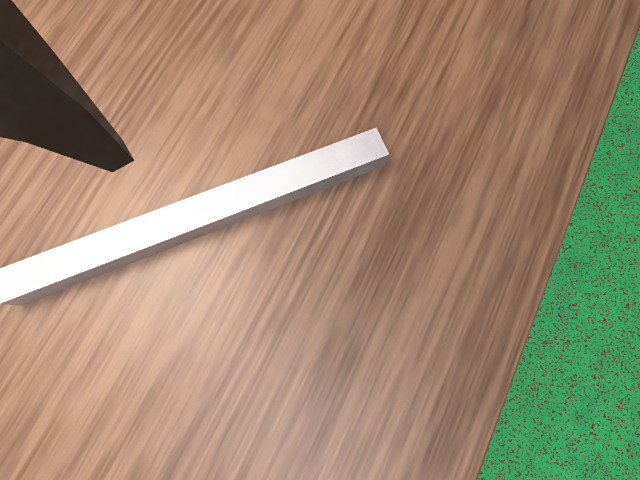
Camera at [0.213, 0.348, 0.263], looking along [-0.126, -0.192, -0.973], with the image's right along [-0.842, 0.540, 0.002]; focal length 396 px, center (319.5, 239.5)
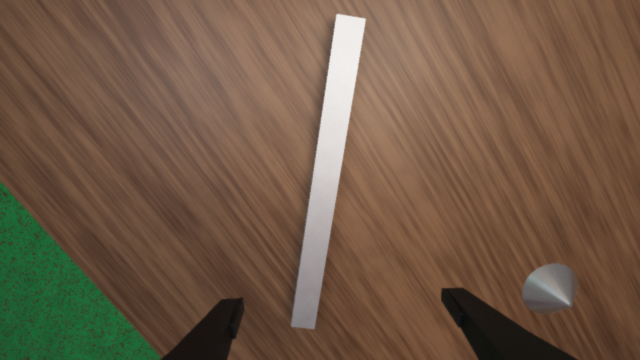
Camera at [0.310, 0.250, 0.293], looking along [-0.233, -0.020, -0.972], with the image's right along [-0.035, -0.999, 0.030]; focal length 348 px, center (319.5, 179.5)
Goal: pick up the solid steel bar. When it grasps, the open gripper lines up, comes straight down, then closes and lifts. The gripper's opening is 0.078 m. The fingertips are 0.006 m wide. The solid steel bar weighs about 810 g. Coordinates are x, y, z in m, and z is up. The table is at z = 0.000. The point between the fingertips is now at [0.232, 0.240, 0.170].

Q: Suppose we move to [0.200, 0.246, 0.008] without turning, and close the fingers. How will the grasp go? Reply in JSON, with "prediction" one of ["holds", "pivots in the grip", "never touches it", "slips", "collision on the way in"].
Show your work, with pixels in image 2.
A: Open fingertips: [274, 229] and [364, 225]
Their height above the table: 0.008 m
Way in: clear.
The fingers overlap it by 0.010 m from their tips.
Width at the pads: 0.022 m
Once gripped, the pads press on it about 10° from head-on.
Weight: about 810 g
Center of mass: [324, 185], 0.038 m horizontally from the middle of where it's gripped
That's more twist than the pads can resist.
Answer: {"prediction": "pivots in the grip"}
